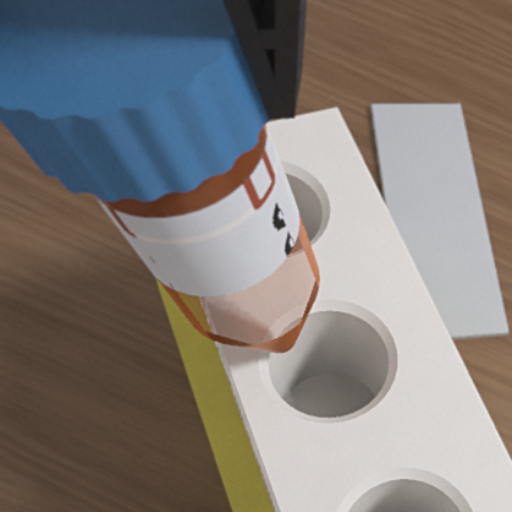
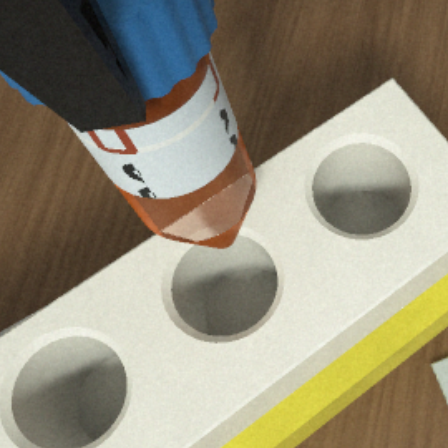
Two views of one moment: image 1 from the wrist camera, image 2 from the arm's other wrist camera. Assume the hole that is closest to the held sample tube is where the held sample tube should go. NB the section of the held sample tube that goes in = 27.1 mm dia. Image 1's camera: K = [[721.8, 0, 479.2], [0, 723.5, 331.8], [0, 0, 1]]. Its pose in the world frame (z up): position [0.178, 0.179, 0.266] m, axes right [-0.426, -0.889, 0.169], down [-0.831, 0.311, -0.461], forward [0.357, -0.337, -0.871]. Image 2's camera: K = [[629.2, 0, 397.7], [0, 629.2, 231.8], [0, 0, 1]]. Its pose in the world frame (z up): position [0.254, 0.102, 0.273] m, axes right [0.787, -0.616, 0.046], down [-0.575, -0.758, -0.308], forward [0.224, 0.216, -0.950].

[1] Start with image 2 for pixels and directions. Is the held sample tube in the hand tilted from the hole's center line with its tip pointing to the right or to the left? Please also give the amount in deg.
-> right, 3°
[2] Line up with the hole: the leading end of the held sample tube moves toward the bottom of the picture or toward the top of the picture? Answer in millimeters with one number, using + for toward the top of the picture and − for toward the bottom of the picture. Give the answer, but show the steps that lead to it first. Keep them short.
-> Tip at (223, 237), hole at (223, 281)
Gap along the axis ≈ 3.4 mm
Pushed straight in, it lands at (225, 241)
Its miss has a component of 41.0 px toward the top of the picture
Scale that way ≈ 3.68 px/mm
Offset = 41.0 / 3.68 = 11.1 mm
Final answer: -11.1
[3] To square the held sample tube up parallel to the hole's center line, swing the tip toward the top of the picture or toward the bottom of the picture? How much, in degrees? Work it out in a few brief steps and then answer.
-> Tip at (223, 237)
50 mm back along its center line: (158, 118)
If it were straight, that would be at (164, 156)
The difference has a component of 39.6 px toward the top of the picture
At about 4.85 px/mm, that's 39.6 / 4.85 = 8.2 mm
Its rear end leans asin(8.2 / 50) = 9° that way, so its tip points toward the bottom of the picture
Final answer: up, 9°
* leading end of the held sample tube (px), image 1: (281, 340)
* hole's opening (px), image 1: (329, 358)
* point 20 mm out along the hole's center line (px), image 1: (328, 317)
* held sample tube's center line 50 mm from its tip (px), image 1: (207, 204)
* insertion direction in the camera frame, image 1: [-0.17, 0.46, 0.87]
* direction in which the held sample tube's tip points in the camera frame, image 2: [0.00, 0.46, 0.89]
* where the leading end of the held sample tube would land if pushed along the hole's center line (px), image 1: (282, 346)
